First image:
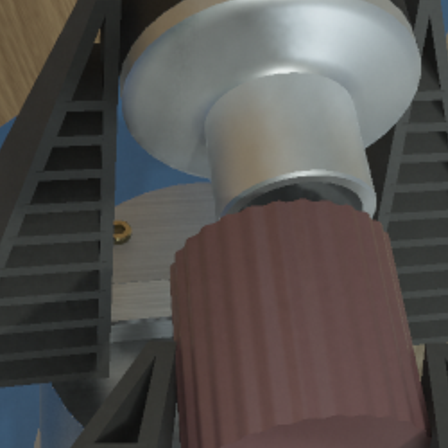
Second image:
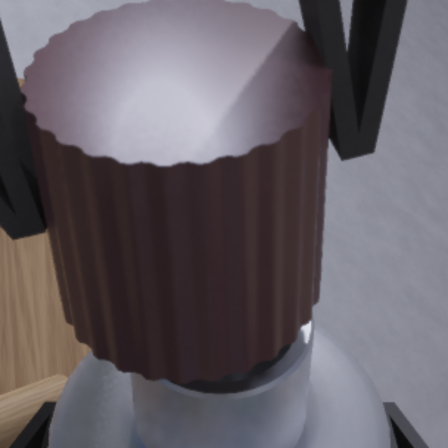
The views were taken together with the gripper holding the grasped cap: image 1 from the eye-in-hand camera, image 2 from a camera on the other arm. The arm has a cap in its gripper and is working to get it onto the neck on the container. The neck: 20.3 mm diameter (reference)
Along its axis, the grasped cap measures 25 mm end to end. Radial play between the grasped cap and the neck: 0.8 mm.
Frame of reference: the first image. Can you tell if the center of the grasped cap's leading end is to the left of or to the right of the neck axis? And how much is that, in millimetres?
left, 3.0 mm
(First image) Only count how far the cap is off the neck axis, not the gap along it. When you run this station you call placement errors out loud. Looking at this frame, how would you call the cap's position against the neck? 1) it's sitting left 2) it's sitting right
1
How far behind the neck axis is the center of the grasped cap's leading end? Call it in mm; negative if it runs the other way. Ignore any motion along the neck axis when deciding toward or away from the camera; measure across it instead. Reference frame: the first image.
-0.9
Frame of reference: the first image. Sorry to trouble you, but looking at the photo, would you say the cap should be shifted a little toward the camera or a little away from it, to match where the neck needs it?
away
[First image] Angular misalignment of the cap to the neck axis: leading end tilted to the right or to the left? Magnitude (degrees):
right, 1°
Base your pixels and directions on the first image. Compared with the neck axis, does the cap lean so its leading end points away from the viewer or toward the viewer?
away
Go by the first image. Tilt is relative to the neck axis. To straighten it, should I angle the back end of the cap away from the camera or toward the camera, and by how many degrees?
Away from the camera, 2 degrees
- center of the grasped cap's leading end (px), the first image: [281, 263]
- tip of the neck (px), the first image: [298, 219]
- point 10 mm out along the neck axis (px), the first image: [311, 291]
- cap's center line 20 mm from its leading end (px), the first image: [304, 423]
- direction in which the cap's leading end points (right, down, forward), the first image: [-0.18, -0.73, 0.66]
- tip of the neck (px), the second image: [220, 317]
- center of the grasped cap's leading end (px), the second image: [191, 277]
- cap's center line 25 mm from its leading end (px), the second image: [177, 72]
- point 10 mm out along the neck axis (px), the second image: [220, 251]
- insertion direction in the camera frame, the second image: [-0.01, 0.79, 0.61]
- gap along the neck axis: 6.1 mm
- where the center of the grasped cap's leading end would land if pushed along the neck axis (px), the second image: [192, 316]
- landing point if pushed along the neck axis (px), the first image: [274, 220]
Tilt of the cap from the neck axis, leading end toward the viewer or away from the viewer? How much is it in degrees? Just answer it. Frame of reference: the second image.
toward, 2°
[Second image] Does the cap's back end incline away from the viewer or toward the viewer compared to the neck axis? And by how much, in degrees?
away, 2°
